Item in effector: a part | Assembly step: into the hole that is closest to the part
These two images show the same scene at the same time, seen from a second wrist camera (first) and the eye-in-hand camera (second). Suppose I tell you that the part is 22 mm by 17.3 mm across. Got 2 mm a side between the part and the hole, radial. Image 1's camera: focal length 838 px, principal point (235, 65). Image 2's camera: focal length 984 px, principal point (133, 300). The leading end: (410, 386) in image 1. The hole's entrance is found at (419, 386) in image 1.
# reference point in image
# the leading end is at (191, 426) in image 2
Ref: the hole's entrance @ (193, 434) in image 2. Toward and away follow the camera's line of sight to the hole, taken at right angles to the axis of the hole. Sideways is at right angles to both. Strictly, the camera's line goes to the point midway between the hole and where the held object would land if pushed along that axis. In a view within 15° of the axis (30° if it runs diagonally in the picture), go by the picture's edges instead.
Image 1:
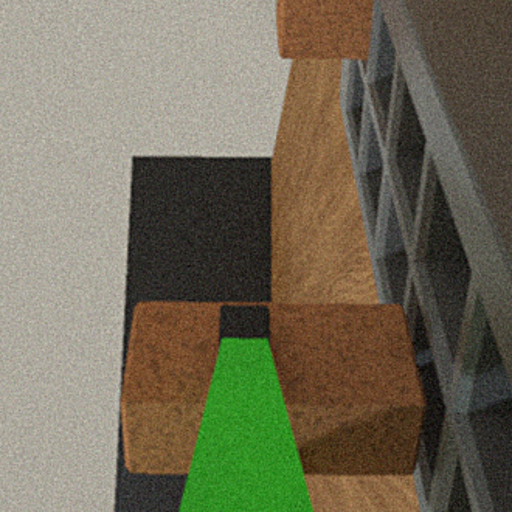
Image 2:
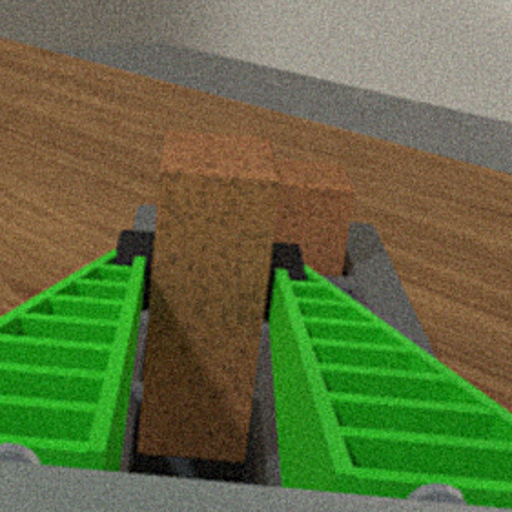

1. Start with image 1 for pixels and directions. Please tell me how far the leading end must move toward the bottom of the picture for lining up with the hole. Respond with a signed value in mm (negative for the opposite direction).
-0.1
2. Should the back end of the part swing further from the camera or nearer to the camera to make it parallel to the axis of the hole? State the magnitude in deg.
0.2 degrees further
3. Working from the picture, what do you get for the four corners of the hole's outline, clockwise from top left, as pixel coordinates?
(412, 287), (442, 407), (426, 494), (400, 369)
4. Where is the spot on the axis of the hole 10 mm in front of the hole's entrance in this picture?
(361, 385)
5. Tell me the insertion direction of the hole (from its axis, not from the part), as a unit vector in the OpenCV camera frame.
[1.00, 0.01, 0.00]
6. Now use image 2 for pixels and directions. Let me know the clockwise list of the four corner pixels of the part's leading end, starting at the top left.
(149, 393), (235, 401), (238, 462), (142, 453)
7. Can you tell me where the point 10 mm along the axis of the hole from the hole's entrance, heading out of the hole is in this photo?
(199, 383)
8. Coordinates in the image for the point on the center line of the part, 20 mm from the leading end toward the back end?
(202, 321)
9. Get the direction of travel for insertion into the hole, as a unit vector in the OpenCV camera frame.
[-0.06, 0.91, 0.40]
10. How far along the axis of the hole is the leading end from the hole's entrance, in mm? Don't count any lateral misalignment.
1.4 mm
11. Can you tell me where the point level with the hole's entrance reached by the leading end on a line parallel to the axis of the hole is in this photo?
(190, 433)
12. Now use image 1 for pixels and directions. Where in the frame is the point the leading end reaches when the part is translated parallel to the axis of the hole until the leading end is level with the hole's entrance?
(418, 386)
